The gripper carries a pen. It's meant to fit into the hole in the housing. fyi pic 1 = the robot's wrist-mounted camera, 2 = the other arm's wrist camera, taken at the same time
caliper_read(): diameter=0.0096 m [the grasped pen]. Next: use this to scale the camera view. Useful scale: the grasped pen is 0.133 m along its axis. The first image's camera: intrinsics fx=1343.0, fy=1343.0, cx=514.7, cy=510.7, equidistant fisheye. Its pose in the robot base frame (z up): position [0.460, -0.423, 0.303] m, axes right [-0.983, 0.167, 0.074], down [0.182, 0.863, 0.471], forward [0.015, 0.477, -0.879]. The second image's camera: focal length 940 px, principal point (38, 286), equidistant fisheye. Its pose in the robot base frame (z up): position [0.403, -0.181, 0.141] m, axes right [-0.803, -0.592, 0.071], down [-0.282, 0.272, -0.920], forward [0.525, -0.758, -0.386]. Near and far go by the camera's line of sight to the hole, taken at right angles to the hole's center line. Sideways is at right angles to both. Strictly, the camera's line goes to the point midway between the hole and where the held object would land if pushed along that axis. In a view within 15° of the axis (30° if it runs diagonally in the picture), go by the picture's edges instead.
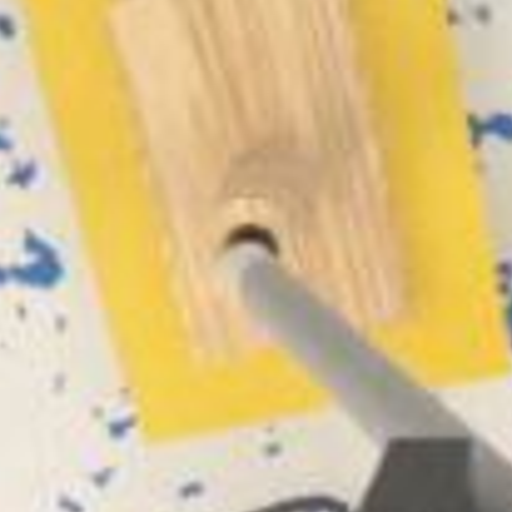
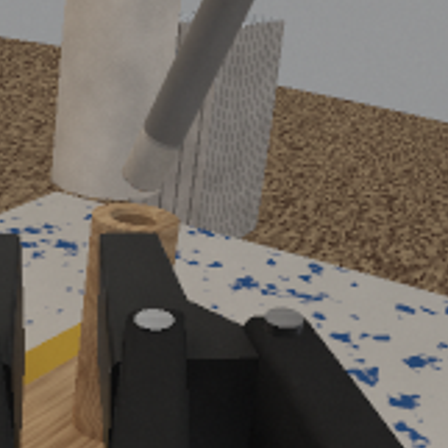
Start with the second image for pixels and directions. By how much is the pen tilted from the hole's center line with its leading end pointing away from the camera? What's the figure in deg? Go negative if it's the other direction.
+13

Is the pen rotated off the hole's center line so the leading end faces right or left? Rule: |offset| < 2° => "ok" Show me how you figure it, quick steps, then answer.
Leading end at (139, 182)
30 mm back along its center line: (194, 69)
If it were straight, that would be at (153, 50)
The difference has a component of 42.4 px right
At about 4.67 px/mm, that's 42.4 / 4.67 = 9.1 mm
Its tail end leans asin(9.1 / 30) = 18° that way, so its leading end points left
Final answer: left

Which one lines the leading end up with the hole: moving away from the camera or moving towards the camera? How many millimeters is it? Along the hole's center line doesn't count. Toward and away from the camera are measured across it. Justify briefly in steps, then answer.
The second image: leading end at (139, 182), hole at (136, 216)
The first image: leading end at (244, 268), hole at (249, 253)
Let g be the gap along the axis, d the offset away from the second image's camera, and s the offset to the right in the second image
s ≈ -0.1 mm
In the second image it looks 7.8 mm out along the axis: 0.95 g + 0.31 d = 7.8
In the first image it looks 0.1 mm across the axis (right is positive): -0.88 d + 0.47 s = 0.1
Solving: g = 8.3 mm, d = -0.2 mm
Final answer: away, 0.2 mm
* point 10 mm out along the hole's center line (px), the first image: (242, 270)
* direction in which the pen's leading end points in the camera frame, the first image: [-0.44, -0.41, 0.80]
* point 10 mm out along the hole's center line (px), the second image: (140, 174)
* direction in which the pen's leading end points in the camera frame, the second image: [-0.34, 0.74, 0.58]
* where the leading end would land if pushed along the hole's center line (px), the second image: (135, 216)
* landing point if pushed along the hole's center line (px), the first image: (249, 254)

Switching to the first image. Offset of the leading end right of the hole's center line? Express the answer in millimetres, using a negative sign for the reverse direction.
+0.1
